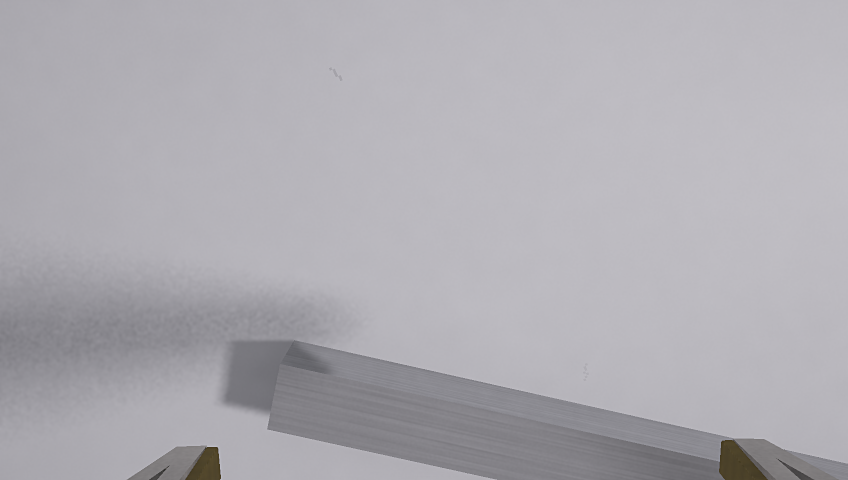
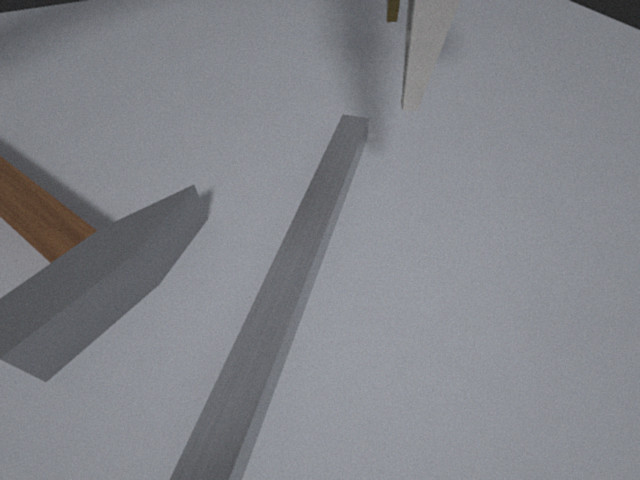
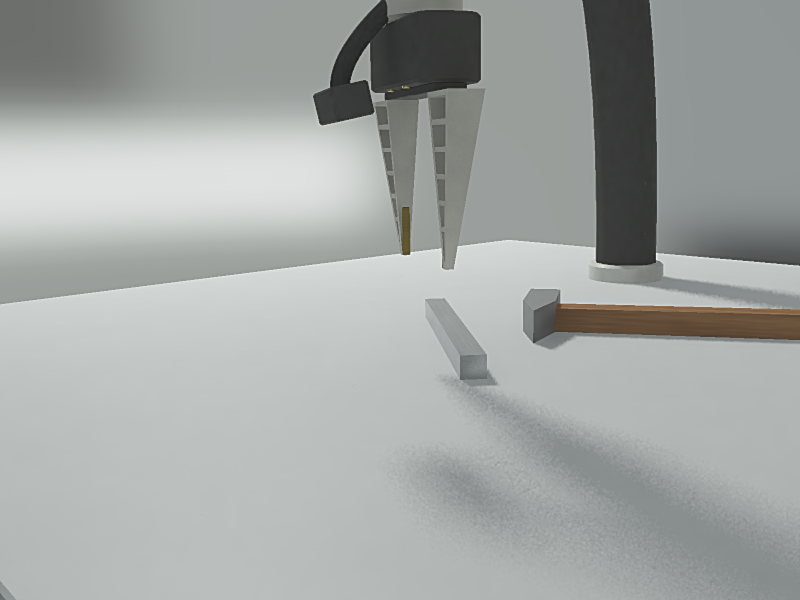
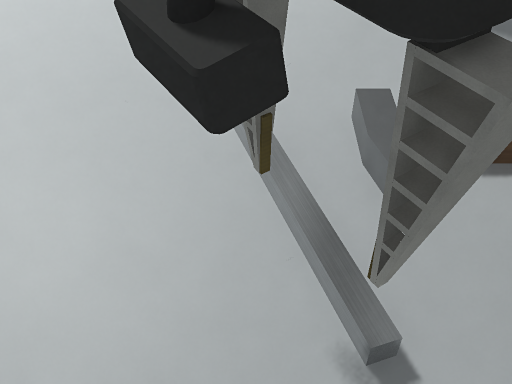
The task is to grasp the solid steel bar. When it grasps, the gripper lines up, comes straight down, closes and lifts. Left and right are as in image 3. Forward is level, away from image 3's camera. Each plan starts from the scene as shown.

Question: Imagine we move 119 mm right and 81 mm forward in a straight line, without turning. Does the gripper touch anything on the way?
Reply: No

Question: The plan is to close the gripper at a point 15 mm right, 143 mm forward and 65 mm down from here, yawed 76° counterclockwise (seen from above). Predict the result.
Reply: It swings in the fingers, since they grip too far from its center of mass.

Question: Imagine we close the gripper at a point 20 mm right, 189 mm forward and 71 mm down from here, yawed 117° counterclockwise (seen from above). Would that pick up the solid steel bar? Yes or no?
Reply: No
